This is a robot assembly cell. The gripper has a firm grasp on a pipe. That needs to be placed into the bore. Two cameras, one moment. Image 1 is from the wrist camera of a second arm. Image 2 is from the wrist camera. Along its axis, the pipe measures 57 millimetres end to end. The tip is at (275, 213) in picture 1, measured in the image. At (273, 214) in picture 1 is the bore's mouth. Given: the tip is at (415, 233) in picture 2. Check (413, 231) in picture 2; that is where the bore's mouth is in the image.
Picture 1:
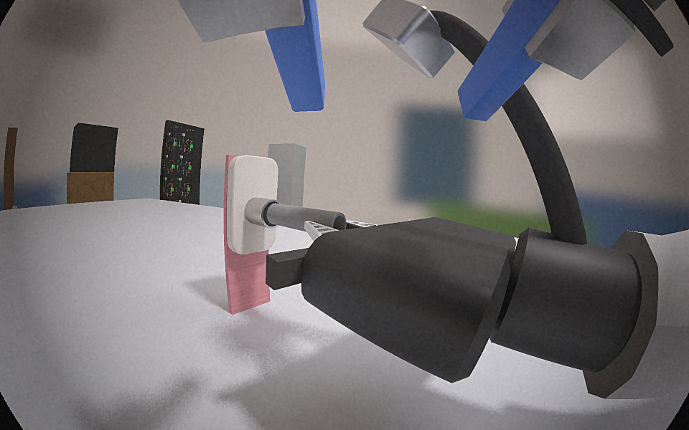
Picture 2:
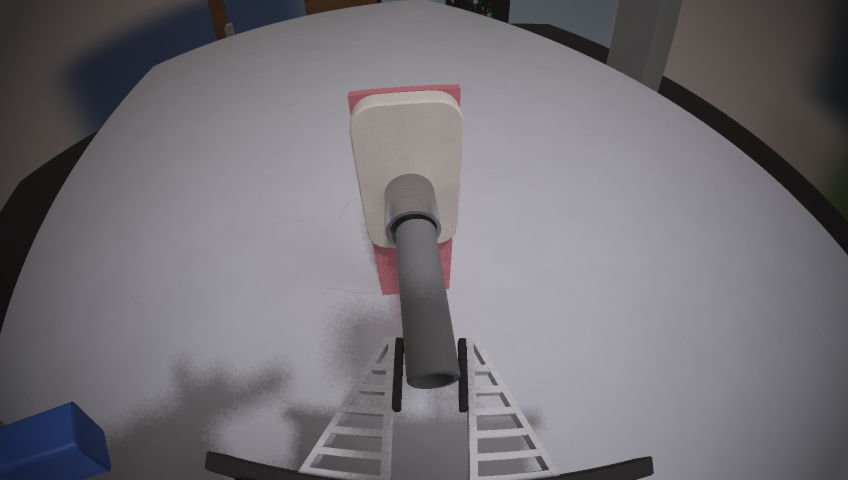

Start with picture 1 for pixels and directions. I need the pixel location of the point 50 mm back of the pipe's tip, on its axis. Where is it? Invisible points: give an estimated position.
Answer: (329, 223)

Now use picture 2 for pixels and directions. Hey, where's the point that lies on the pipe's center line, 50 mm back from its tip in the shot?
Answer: (430, 357)

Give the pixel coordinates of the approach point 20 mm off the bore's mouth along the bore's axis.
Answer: (418, 273)

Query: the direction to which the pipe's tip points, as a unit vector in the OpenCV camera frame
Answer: [-0.11, -0.73, 0.68]

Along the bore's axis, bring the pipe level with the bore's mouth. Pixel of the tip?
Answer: (415, 230)

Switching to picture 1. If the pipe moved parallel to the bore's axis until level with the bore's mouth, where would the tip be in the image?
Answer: (273, 213)

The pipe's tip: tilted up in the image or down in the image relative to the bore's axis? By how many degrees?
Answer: 0°
